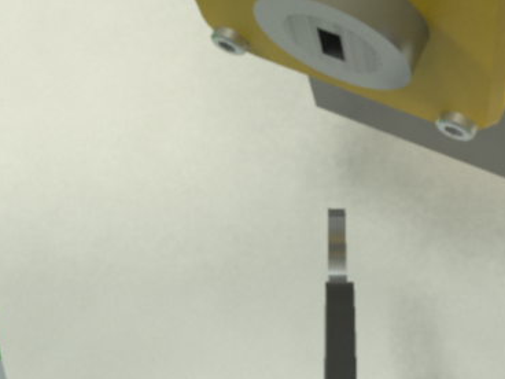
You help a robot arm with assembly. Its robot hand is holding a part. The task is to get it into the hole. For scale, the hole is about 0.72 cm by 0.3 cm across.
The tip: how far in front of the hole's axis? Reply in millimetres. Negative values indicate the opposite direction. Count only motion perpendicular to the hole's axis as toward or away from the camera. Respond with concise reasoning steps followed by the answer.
Tip at x=336, y=212, hole at x=331, y=44
Gap along the axis ≈ 9.9 mm
Pushed straight in, it lands at x=363, y=153
Its miss has a component of 84.0 px away from the viewer
Scale that way ≈ 2.46 px/mm
Offset = 84.0 / 2.46 = 34.1 mm
=> -34.1
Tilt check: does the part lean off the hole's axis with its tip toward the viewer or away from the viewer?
Away
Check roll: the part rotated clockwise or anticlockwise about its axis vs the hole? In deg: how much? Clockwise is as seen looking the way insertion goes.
Clockwise, 1°
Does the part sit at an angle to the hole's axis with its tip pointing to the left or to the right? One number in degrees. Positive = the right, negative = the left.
-18
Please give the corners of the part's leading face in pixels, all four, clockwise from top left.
x=327, y=208, x=345, y=208, x=344, y=217, x=327, y=217
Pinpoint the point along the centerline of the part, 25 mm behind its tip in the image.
x=338, y=360
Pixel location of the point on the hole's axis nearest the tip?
x=296, y=116
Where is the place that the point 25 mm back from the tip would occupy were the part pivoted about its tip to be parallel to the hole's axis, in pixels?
x=263, y=371
